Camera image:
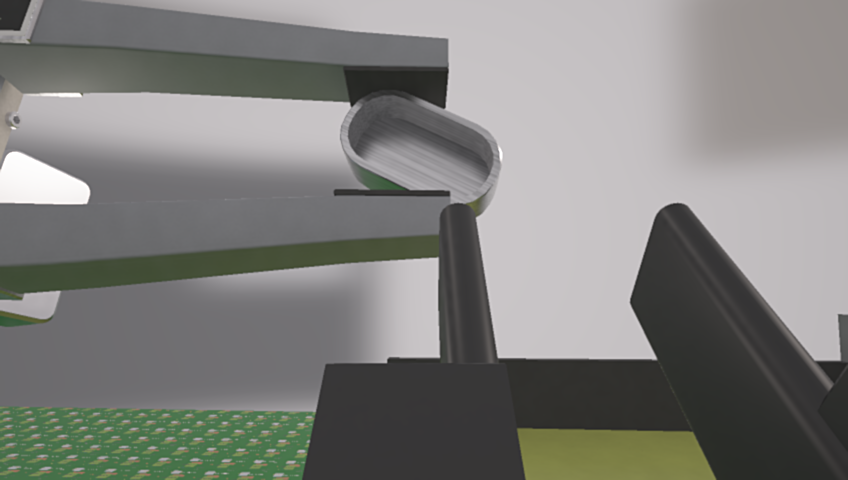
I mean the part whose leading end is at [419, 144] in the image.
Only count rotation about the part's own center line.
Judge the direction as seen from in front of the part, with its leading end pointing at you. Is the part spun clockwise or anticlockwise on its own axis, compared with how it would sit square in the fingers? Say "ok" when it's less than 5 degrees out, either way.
clockwise
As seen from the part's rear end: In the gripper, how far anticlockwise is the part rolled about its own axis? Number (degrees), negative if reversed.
28
